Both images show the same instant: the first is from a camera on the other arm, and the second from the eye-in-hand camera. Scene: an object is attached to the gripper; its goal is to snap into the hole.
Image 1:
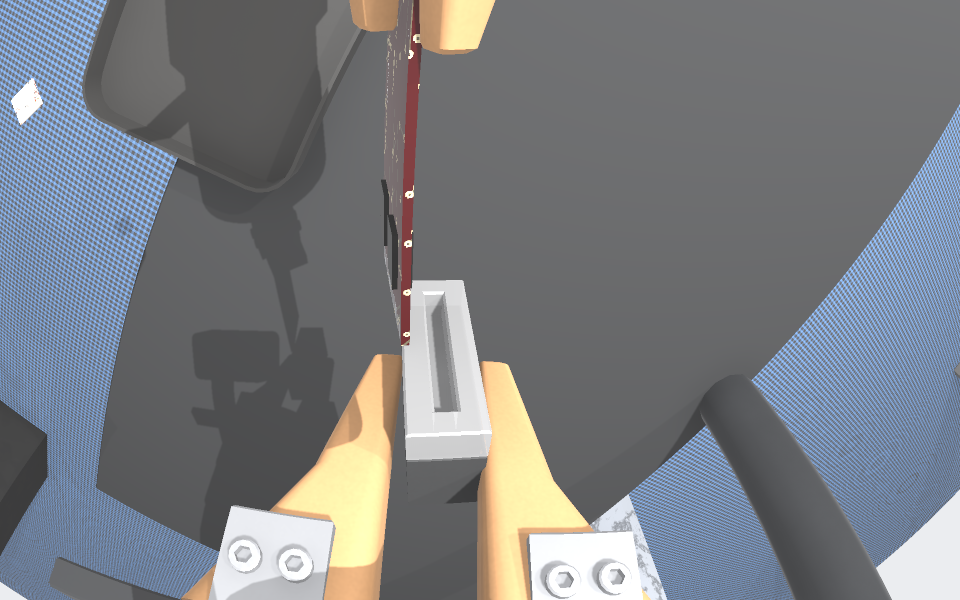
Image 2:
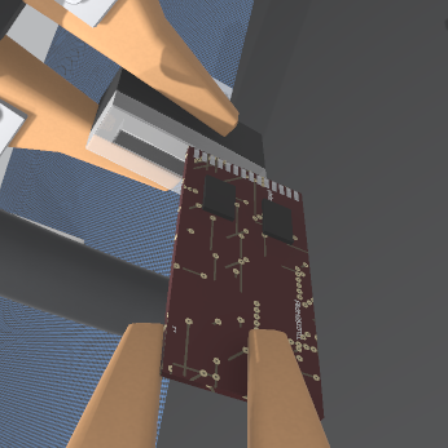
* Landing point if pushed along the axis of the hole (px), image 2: (245, 168)

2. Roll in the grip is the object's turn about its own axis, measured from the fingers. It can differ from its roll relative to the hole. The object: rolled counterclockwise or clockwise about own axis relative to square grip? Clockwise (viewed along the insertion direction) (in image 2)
Clockwise
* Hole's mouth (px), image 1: (438, 344)
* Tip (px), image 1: (395, 295)
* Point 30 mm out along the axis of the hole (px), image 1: (447, 199)

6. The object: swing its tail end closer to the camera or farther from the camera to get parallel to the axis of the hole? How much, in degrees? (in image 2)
Farther, 1°

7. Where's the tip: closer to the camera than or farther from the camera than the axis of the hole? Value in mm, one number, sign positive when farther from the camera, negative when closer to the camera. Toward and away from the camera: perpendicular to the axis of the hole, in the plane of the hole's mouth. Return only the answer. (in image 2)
0.5
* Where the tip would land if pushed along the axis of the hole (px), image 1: (395, 300)

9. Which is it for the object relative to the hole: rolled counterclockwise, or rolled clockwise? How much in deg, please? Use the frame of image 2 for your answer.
Counterclockwise, 7°

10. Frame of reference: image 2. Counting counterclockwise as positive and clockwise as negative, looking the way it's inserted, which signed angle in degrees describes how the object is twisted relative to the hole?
7°
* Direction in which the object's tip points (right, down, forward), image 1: [-0.11, 0.76, 0.64]
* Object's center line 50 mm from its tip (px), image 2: (245, 335)
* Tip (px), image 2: (245, 171)
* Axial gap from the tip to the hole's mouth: 1.2 mm
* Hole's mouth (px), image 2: (177, 167)

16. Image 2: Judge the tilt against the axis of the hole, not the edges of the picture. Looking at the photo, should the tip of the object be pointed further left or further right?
It should be pointed further left.

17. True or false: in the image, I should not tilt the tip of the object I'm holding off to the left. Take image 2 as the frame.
False
